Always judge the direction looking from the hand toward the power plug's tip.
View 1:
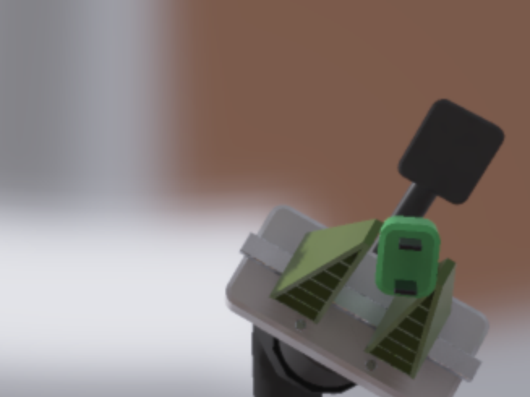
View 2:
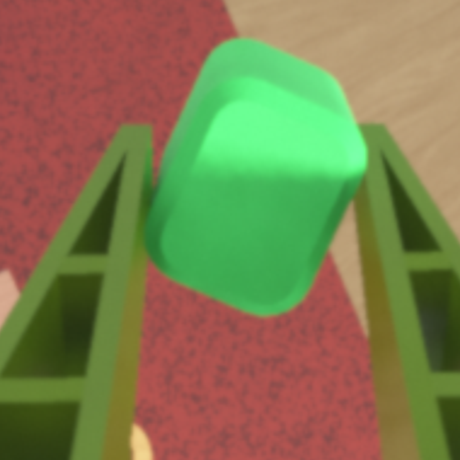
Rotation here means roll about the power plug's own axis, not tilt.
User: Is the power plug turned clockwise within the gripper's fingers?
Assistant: yes
